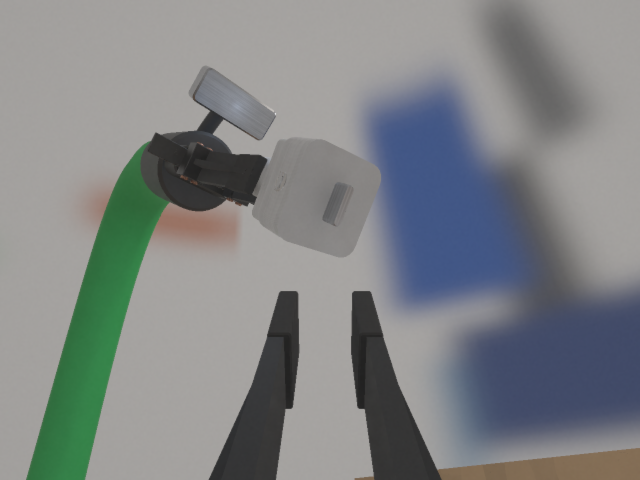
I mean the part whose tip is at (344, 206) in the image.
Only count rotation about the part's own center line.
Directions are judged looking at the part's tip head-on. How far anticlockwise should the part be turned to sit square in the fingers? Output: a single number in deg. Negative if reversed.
-7

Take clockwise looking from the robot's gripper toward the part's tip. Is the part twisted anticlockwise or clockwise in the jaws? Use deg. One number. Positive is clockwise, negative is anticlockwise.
7

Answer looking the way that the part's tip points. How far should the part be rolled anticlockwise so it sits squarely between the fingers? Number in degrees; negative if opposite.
7

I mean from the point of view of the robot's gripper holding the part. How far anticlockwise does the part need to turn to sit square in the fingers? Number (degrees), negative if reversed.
7
